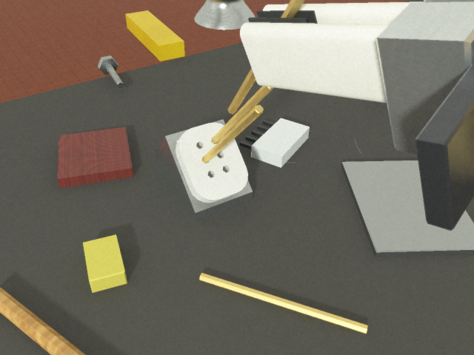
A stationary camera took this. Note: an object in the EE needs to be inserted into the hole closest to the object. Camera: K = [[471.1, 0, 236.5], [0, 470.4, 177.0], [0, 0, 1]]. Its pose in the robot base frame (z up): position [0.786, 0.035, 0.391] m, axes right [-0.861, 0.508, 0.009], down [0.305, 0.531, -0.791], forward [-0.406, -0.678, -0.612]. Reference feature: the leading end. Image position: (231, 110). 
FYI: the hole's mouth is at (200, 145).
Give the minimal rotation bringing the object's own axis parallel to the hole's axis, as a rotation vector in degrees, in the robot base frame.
[-6, -1, 1]
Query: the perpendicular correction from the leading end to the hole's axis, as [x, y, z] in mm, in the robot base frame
[0.5, 0.2, -0.2]
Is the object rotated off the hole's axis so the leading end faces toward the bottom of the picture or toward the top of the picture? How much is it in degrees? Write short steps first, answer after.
Leading end at (231, 110)
50 mm back along its center line: (270, 45)
If it were straight, that would be at (279, 59)
The difference has a component of 12.2 px toward the top of the picture
At about 2.57 px/mm, that's 12.2 / 2.57 = 4.7 mm
Its back end leans asin(4.7 / 50) = 5° that way, so its leading end points toward the bottom of the picture
Answer: Down, 5°
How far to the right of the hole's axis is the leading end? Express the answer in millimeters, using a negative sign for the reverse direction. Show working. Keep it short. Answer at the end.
Leading end at (231, 110), hole at (200, 145)
Gap along the axis ≈ 50.2 mm
Pushed straight in, it lands at (200, 144)
Its miss has a component of 0.5 px to the right
Scale that way ≈ 1.79 px/mm
Offset = 0.5 / 1.79 = 0.3 mm
Answer: 0.3
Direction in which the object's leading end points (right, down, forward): [-0.28, 0.33, 0.90]
